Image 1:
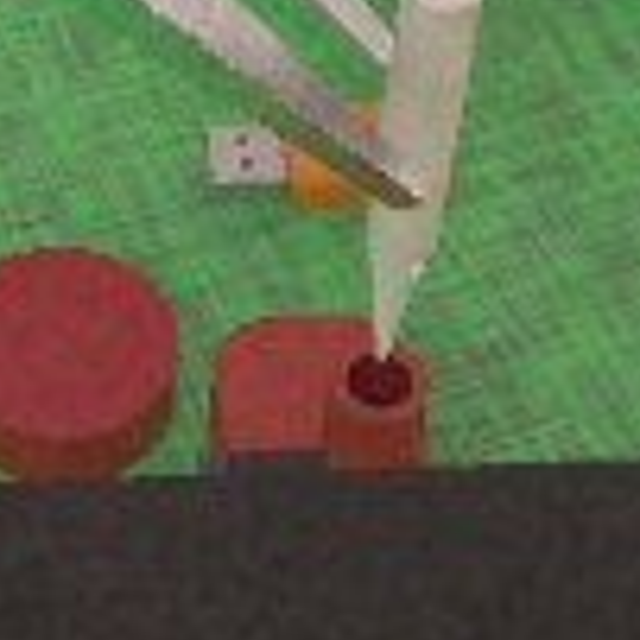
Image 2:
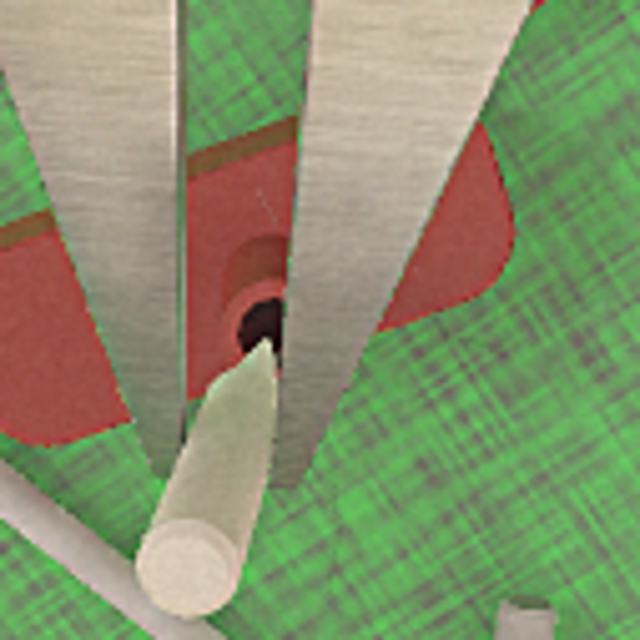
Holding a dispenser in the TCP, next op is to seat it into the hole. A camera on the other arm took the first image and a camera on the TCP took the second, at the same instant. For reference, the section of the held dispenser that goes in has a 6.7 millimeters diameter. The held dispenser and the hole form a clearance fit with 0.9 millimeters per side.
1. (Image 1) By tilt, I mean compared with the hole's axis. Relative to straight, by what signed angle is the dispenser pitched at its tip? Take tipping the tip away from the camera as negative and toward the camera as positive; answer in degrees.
-6°

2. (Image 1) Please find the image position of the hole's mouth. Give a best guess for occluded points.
[379, 380]

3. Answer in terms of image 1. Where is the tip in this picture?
[381, 353]

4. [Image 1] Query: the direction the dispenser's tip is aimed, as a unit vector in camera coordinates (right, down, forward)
[0.01, 0.62, 0.78]

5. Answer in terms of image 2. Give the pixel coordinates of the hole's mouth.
[273, 333]

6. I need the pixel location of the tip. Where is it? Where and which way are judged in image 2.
[266, 345]

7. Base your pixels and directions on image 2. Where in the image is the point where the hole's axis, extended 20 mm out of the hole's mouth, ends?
[277, 378]

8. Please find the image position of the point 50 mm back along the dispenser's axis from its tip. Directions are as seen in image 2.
[219, 479]

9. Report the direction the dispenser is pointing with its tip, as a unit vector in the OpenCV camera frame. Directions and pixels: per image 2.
[0.13, -0.37, 0.92]

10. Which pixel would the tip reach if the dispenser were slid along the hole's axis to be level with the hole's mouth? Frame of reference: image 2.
[265, 331]

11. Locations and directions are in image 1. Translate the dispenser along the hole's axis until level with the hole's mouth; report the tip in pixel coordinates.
[376, 386]

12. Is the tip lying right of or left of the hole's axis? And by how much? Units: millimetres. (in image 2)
left, 1.0 mm

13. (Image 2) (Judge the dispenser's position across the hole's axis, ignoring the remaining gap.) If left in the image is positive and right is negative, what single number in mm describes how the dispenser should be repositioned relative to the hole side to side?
-1.0 mm
